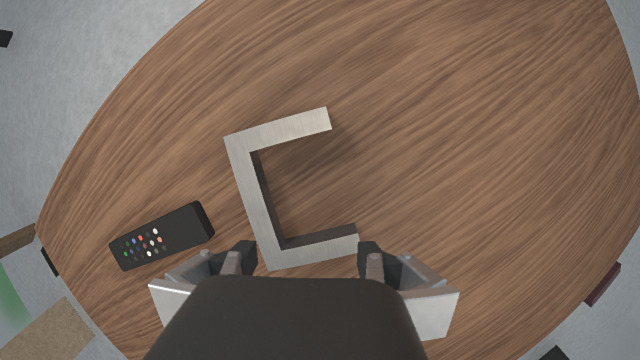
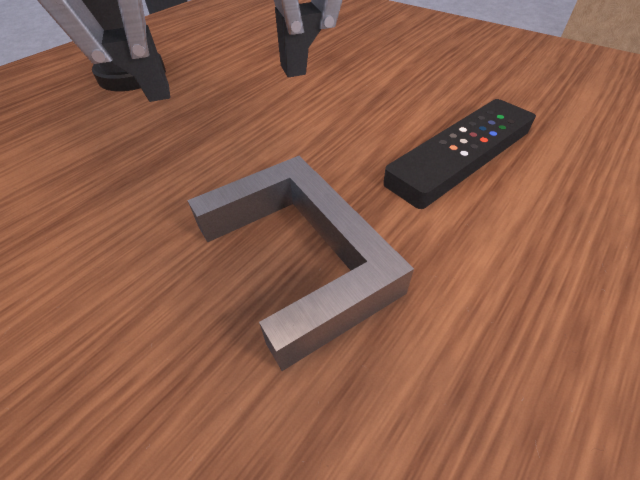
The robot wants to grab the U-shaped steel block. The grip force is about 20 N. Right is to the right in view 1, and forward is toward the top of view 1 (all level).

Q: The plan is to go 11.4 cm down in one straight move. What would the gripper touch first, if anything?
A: Nothing
